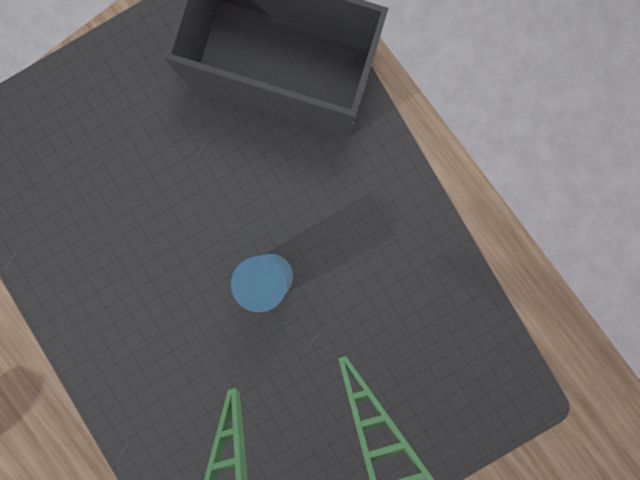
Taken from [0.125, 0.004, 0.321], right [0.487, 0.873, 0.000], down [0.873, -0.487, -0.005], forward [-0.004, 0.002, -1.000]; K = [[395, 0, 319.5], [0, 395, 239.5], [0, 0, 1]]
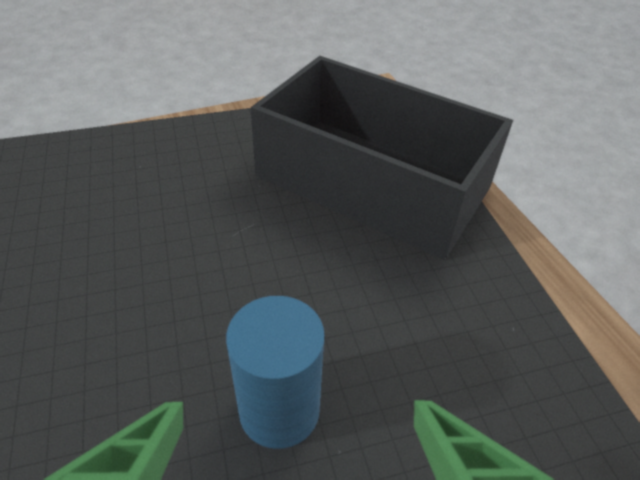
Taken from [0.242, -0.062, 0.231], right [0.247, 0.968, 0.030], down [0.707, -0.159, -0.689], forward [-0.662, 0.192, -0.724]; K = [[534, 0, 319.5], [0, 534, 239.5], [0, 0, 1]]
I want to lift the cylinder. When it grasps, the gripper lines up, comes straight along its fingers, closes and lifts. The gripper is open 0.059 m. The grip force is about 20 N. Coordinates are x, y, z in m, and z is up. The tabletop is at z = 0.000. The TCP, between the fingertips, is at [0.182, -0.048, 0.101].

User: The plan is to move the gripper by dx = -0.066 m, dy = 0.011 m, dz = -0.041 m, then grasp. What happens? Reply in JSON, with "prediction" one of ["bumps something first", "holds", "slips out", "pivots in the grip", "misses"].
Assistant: {"prediction": "slips out"}

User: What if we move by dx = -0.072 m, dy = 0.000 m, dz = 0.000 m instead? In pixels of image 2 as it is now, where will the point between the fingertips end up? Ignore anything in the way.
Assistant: [253, 220]

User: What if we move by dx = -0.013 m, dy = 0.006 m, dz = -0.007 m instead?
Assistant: [308, 379]

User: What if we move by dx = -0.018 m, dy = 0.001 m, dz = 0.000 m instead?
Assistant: [289, 353]
